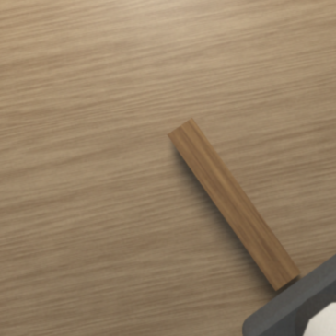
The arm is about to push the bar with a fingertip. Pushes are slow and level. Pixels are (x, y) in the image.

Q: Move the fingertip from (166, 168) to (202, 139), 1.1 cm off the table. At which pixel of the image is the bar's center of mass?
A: (233, 203)

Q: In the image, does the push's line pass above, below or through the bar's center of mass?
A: Above it

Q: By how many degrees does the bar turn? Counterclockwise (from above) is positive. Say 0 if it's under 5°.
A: -18
